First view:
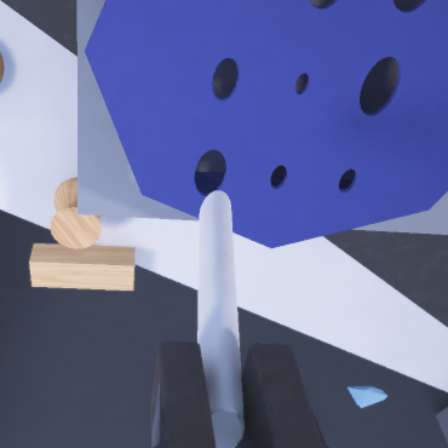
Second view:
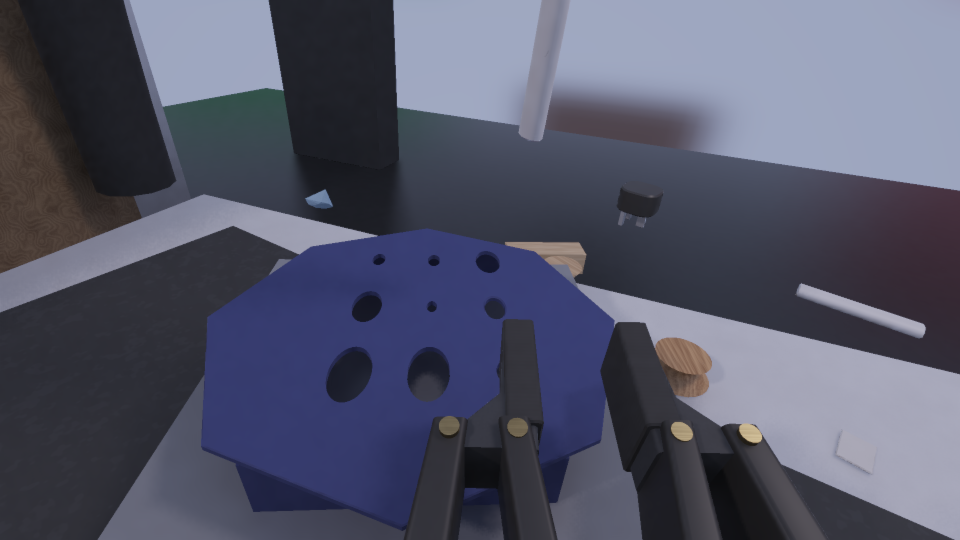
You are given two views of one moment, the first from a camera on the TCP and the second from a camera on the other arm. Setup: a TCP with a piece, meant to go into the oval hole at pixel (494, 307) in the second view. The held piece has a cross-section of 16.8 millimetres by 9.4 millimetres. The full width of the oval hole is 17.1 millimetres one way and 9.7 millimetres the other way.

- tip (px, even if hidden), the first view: [215, 212]
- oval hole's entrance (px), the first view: [225, 80]
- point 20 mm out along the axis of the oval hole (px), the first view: [230, 101]
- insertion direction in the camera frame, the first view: [0.07, -0.65, 0.76]
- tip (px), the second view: [530, 136]
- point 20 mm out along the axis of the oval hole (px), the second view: [498, 271]
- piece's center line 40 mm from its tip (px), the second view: [551, 23]
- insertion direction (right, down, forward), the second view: [-0.06, 0.85, 0.53]
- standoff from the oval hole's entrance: 78 mm
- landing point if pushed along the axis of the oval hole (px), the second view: [510, 295]
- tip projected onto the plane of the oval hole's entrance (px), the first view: [199, 103]
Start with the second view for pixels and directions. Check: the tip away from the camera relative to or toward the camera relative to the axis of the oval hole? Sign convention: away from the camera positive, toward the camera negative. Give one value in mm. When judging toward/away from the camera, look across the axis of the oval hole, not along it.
12
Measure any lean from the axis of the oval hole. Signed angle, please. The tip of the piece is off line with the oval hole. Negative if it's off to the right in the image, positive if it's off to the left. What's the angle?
4°
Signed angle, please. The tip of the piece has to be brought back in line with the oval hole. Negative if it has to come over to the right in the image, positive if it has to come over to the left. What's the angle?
-4°
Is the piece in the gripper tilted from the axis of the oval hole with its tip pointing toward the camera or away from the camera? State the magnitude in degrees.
toward, 1°
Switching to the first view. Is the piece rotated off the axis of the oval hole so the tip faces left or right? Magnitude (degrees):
right, 4°
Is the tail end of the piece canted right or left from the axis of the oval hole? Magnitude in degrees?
left, 4°
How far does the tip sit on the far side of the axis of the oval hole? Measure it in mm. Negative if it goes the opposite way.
7
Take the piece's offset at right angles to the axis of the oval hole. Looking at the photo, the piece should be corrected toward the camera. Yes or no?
Yes
